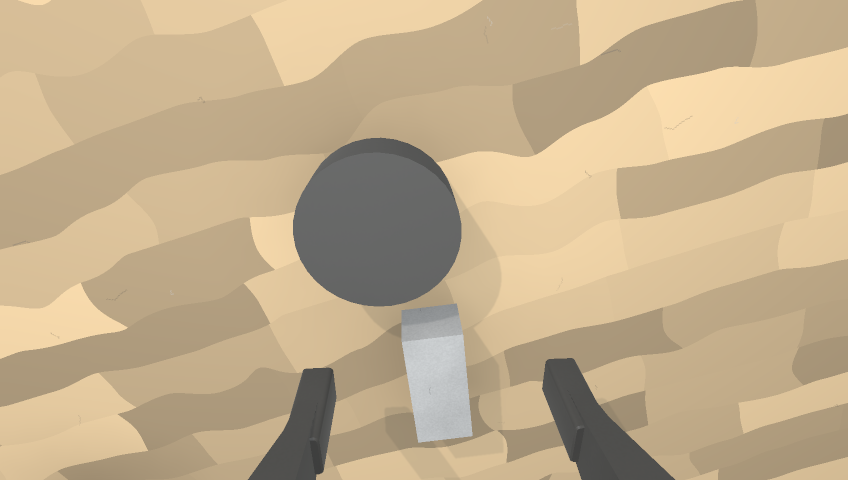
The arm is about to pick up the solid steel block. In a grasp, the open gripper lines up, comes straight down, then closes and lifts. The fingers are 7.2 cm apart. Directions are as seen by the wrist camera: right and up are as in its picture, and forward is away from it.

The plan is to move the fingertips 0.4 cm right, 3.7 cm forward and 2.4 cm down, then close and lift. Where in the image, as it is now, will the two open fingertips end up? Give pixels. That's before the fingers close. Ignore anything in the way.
(362, 412) and (531, 405)

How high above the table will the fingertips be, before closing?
0.6 cm

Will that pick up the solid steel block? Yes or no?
Yes

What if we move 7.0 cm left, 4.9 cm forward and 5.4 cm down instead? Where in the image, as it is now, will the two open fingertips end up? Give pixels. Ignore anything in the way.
(200, 468) and (360, 461)

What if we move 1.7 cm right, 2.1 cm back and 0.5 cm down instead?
(378, 421) and (618, 411)

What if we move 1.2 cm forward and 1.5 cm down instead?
(341, 414) and (534, 406)
